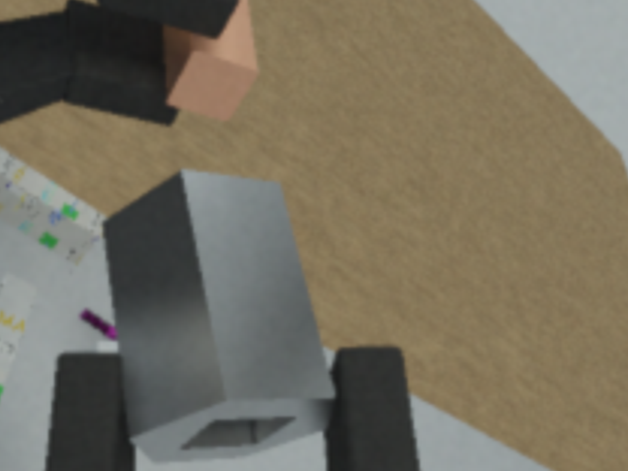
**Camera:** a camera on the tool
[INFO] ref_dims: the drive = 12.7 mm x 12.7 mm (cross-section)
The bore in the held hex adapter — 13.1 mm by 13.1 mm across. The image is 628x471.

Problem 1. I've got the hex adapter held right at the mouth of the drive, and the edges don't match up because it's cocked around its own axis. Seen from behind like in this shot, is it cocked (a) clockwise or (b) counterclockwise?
b
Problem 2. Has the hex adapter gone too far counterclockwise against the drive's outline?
Yes
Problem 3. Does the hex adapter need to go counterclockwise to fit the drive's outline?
No
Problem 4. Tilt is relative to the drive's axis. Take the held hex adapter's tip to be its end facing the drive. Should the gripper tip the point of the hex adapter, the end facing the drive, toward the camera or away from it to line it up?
Away from it
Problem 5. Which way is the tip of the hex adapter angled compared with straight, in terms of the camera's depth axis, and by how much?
Toward the camera, 2°
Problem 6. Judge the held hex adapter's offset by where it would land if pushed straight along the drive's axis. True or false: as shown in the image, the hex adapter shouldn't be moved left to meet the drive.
True
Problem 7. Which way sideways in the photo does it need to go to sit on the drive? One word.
right
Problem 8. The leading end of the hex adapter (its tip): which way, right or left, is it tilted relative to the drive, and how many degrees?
Left, 5°
